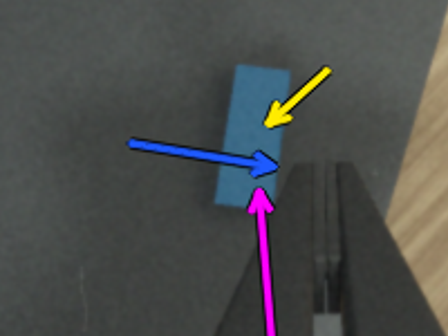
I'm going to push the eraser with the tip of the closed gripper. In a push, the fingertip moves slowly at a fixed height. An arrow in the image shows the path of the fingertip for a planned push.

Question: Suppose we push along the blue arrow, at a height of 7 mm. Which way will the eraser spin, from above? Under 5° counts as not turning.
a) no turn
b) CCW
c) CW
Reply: b
